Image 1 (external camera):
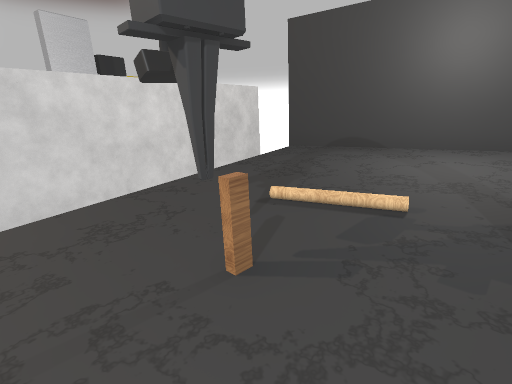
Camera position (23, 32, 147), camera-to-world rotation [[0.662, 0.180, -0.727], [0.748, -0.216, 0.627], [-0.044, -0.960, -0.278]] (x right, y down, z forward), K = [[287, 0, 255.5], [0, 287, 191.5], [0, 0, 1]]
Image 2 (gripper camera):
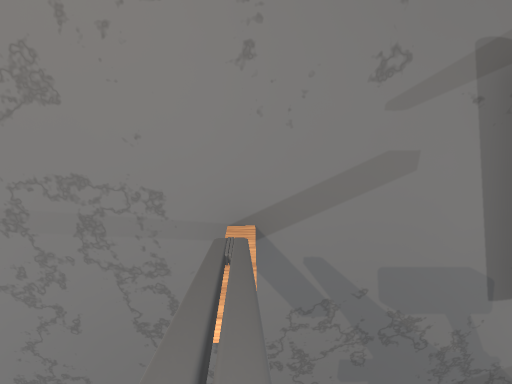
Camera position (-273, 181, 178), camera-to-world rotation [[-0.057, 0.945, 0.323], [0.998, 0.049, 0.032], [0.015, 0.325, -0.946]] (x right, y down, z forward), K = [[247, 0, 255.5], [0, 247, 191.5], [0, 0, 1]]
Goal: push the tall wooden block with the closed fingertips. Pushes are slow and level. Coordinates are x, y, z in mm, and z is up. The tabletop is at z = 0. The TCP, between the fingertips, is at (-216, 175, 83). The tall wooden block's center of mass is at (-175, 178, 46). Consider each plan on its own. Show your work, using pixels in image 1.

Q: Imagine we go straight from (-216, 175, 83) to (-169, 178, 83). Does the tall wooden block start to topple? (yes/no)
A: Center of mass: (236, 223)
Path: (206, 179) to (238, 186)
The push is 83 mm up, and the edge of the base is 7 mm past the center of mass.
Tipping takes table friction over about 0.1, and most tables have more.
Answer: yes

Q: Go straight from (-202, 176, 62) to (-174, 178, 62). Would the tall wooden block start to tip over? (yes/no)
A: Center of mass: (236, 223)
Path: (217, 201) to (236, 207)
The push is 62 mm up, and the edge of the base is 7 mm past the center of mass.
Tipping takes table friction over about 0.1, and most tables have more.
Answer: yes

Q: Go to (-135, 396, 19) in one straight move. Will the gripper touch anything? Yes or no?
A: Path of the gripper's tip: (206, 179) to (386, 203)
Height above the table: 83 mm to 19 mm
Nothing is in the way.
Answer: No
